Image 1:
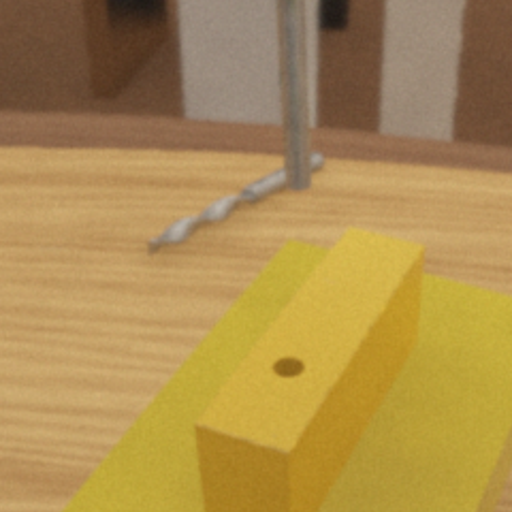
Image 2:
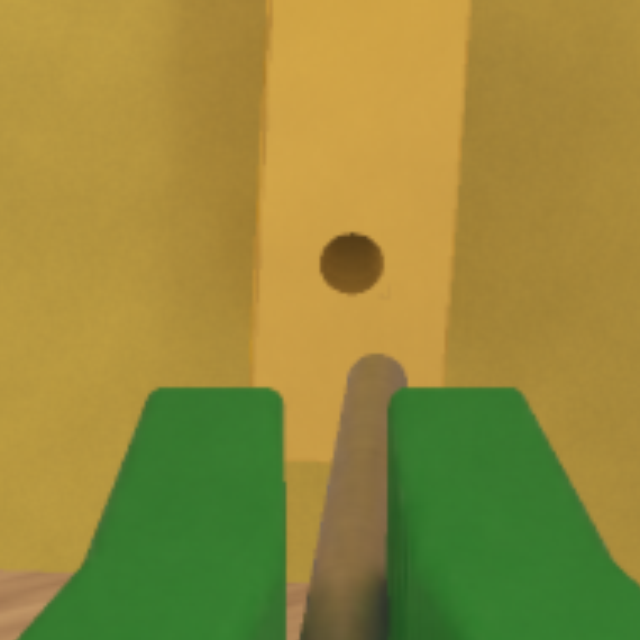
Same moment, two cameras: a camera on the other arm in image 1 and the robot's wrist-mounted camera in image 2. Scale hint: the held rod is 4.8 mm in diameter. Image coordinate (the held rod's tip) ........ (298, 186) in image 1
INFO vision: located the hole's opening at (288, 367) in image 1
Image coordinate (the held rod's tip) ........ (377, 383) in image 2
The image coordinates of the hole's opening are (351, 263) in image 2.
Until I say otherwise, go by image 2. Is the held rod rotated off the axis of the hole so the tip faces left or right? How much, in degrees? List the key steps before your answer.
Tip at (377, 383)
30 mm back along its center line: (358, 529)
If it were straight, that would be at (404, 586)
The difference has a component of 38.6 px left
At about 15.75 px/mm, that's 38.6 / 15.75 = 2.5 mm
Its rear end leans asin(2.5 / 30) = 5° that way, so its tip points right
=> Right, 5°

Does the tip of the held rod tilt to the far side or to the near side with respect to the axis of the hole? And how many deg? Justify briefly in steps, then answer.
Tip at (377, 383)
30 mm back along its center line: (358, 529)
If it were straight, that would be at (404, 586)
The difference has a component of 59.0 px to the near side
At about 14.42 px/mm, that's 59.0 / 14.42 = 4.1 mm
Its rear end leans asin(4.1 / 30) = 8° that way, so its tip points to the far side
=> Far side, 8°

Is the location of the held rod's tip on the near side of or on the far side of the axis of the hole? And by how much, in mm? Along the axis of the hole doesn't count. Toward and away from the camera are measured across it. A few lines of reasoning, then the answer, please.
Image 2: tip at (377, 383), hole at (351, 263)
Image 1: tip at (298, 186), hole at (288, 367)
Let g be the gap along the axis, d the offset away from image 2's camera, and s the offset to the right in image 2
s ≈ 0.9 mm
In image 2 it looks 9.5 mm out along the axis: 0.36 g + 0.93 d - 0.01 s = 9.5
In image 1 it looks 32.7 mm out along the axis: 0.77 g - 0.62 d - 0.18 s = 32.7
Solving: g = 38.8 mm, d = -4.8 mm
=> Near side, 4.8 mm

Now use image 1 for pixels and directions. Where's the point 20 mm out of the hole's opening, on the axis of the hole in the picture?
(287, 285)

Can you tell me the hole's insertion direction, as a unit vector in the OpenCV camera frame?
[-0.04, 0.71, 0.70]

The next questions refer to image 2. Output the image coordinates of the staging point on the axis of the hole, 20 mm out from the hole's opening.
(361, 345)

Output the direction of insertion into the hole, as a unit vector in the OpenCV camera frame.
[0.00, -0.19, 0.98]

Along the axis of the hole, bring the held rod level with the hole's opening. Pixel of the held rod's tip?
(355, 215)

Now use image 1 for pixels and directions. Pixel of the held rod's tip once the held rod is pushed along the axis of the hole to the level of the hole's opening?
(299, 352)

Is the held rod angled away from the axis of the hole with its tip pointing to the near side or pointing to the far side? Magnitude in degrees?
Near side, 9°
